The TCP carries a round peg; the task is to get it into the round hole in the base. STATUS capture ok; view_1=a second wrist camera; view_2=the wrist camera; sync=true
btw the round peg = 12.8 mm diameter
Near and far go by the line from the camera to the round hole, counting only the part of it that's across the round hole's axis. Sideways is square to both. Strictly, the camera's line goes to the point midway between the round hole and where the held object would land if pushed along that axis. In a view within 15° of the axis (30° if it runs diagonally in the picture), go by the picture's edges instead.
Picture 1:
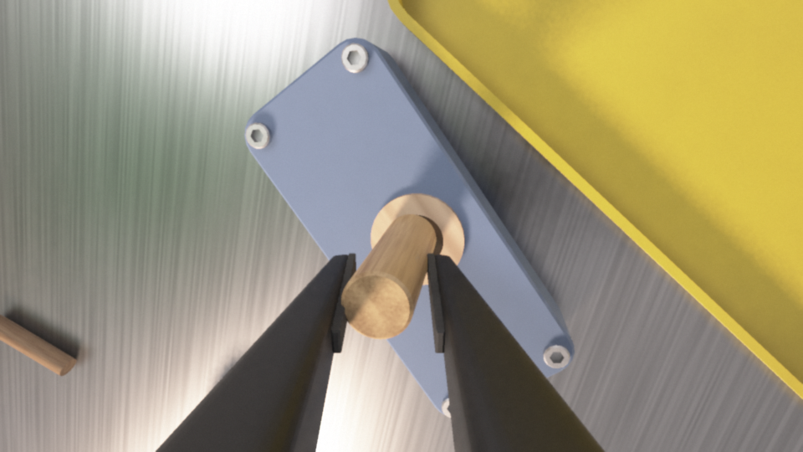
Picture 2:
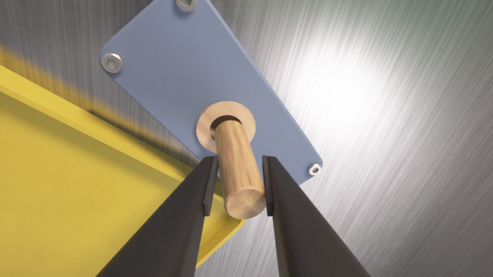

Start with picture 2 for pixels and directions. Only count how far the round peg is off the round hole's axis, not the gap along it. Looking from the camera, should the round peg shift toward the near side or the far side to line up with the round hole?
Near side
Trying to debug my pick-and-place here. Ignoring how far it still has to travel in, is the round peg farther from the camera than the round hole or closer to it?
Farther
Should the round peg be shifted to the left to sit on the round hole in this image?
Yes
